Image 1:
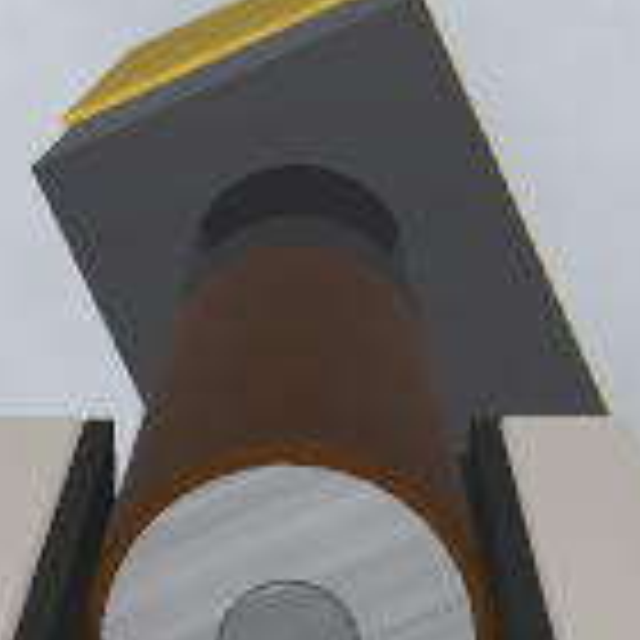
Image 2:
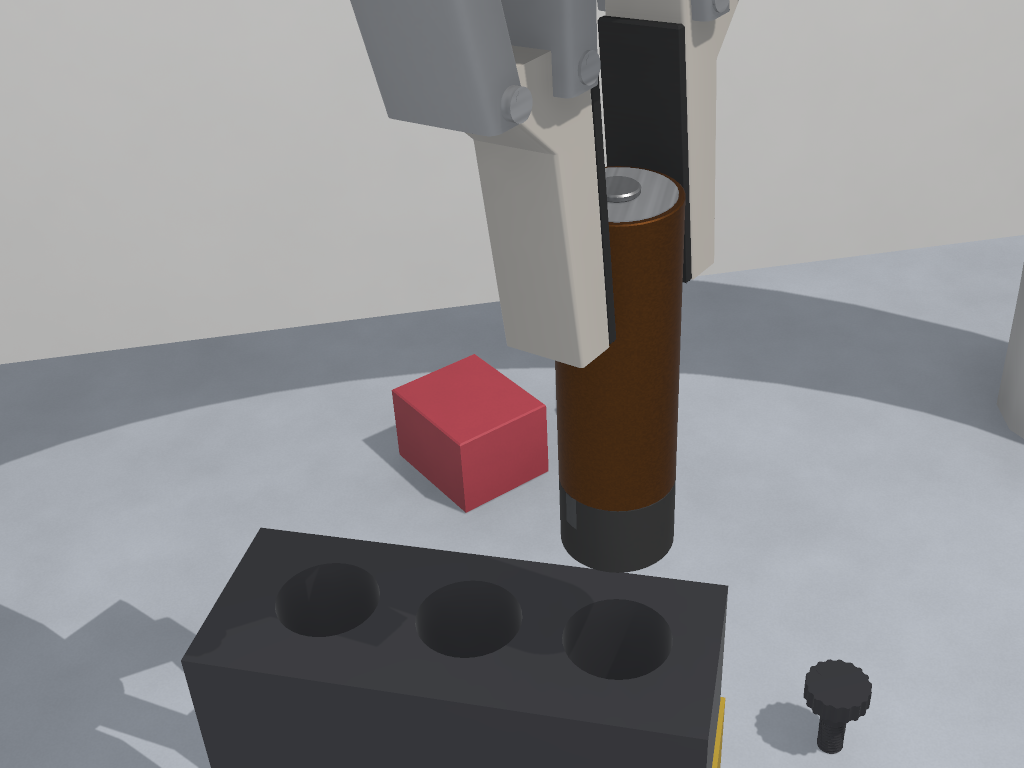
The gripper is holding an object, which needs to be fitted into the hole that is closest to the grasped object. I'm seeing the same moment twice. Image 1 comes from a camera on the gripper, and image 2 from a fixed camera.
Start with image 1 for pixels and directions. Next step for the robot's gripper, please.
It's lined up and straight, so guide it straight in.
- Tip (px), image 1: (298, 339)
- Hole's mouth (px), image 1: (298, 277)
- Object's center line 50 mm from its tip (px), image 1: (292, 524)
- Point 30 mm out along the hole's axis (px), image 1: (295, 348)
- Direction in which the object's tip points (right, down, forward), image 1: [0.00, -0.13, 0.99]
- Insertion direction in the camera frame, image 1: [0.00, -0.13, 0.99]
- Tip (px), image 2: (617, 535)
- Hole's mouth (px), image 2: (617, 638)
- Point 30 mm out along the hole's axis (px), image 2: (617, 523)
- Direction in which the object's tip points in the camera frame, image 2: [0.05, 0.82, 0.57]
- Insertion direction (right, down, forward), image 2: [0.05, 0.82, 0.56]
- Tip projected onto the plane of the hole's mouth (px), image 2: (617, 638)
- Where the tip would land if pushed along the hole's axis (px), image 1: (300, 276)
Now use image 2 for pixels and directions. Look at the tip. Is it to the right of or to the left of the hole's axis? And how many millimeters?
0 mm
